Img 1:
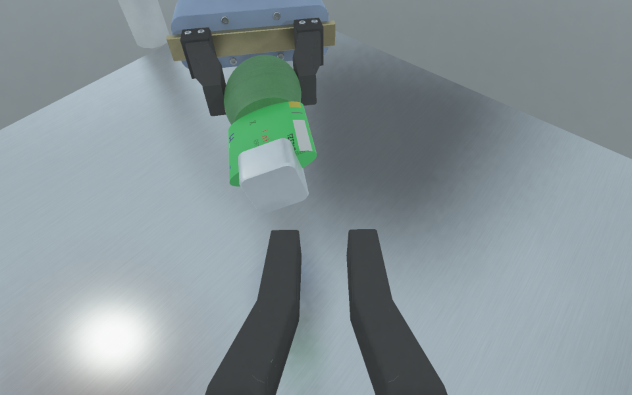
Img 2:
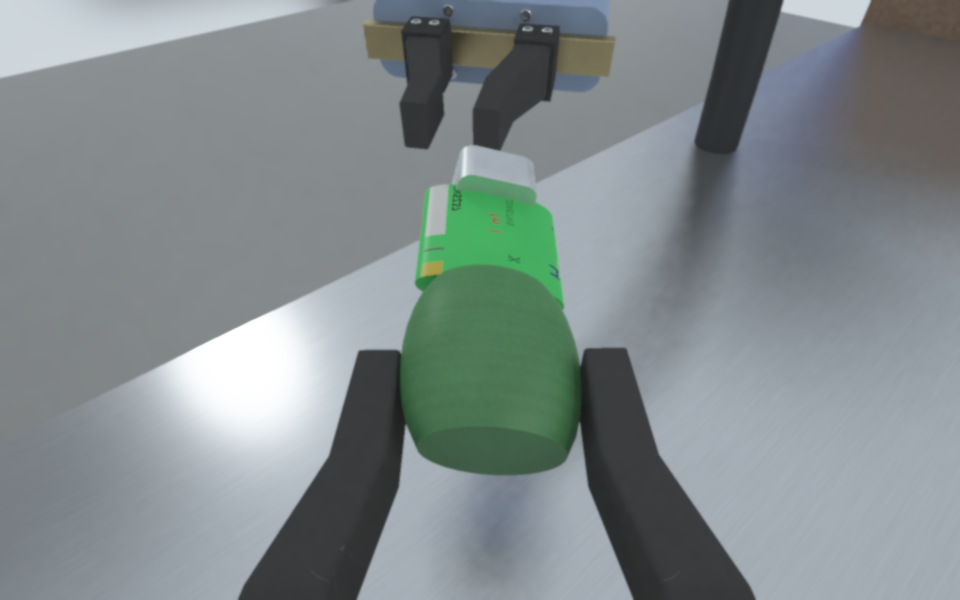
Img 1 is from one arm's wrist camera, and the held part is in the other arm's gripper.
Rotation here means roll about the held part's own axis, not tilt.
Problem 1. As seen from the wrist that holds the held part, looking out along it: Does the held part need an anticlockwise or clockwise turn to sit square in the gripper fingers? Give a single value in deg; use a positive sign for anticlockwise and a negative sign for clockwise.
15.9
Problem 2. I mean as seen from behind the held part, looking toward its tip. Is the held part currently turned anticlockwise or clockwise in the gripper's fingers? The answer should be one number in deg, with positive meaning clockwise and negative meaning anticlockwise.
15.9
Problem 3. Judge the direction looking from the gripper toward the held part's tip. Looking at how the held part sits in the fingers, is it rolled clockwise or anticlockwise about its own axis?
clockwise
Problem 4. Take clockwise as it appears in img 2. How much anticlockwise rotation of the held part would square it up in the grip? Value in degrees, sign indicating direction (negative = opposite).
15.9
